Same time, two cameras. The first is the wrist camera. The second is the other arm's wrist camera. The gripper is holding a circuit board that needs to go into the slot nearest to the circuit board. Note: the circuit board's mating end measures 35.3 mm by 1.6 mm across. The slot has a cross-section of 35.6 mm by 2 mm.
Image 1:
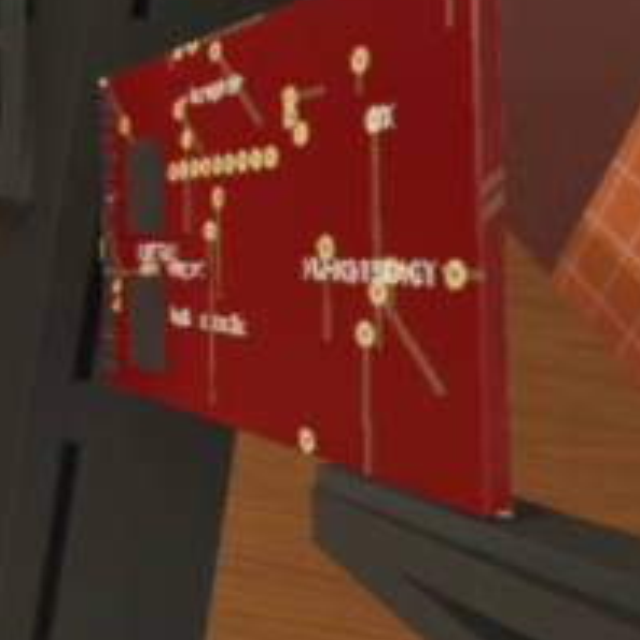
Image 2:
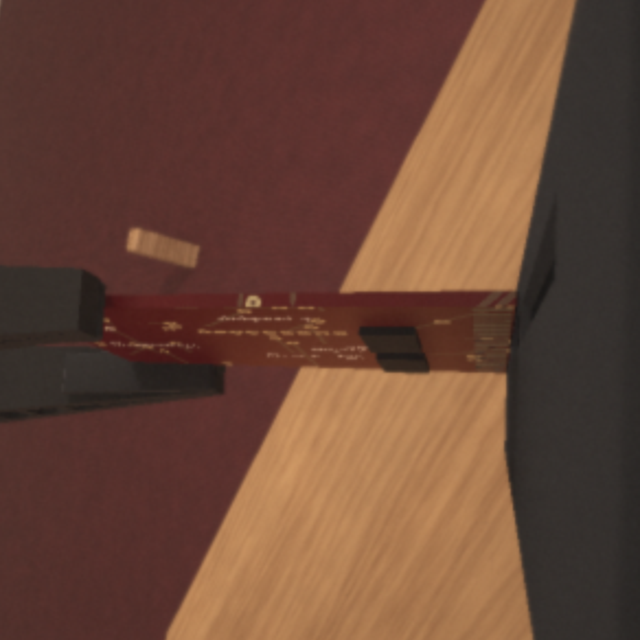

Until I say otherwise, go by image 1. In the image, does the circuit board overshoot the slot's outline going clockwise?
No.

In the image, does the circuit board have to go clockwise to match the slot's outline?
Yes.
